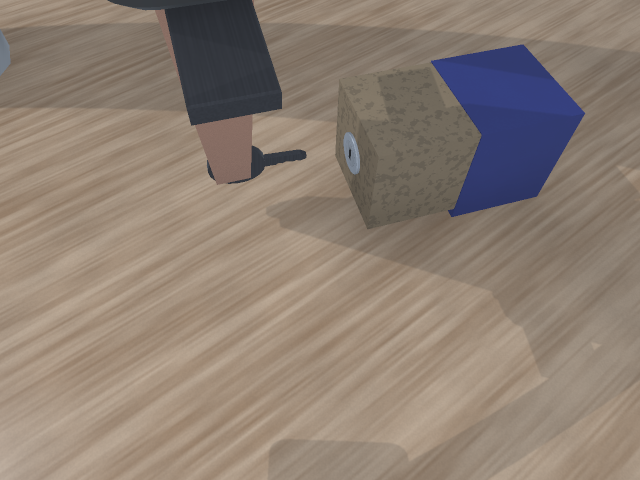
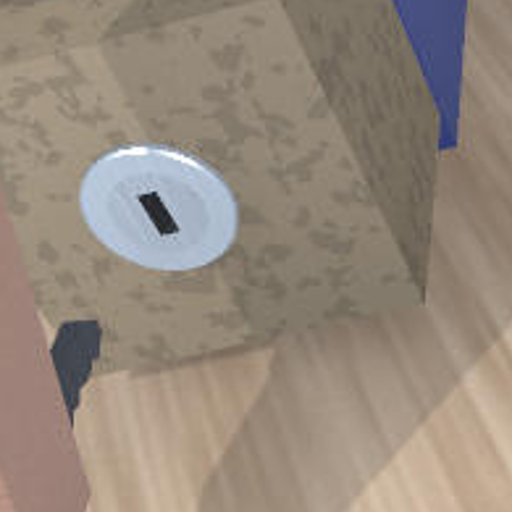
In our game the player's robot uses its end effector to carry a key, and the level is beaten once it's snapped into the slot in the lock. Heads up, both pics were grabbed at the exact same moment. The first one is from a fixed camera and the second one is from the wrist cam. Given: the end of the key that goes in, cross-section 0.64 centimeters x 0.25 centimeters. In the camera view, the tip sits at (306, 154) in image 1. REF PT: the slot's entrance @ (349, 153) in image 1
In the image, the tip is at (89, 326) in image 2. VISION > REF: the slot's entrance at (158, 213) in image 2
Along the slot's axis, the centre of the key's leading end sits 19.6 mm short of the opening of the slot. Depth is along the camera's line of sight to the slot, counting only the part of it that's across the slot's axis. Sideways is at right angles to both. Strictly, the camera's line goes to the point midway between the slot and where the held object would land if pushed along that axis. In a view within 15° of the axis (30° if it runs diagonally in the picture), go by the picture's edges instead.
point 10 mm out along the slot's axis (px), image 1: (329, 158)
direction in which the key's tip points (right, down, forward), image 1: [0.97, -0.17, 0.19]
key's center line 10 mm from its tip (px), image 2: (64, 383)
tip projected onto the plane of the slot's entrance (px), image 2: (122, 223)
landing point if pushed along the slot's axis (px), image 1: (346, 146)
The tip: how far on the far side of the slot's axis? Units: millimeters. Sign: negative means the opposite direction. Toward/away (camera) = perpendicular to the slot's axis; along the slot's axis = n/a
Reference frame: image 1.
3.5
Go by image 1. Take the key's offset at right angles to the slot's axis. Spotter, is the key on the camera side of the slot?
No
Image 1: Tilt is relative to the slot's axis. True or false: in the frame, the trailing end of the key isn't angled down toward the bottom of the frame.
True
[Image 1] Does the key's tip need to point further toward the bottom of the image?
No
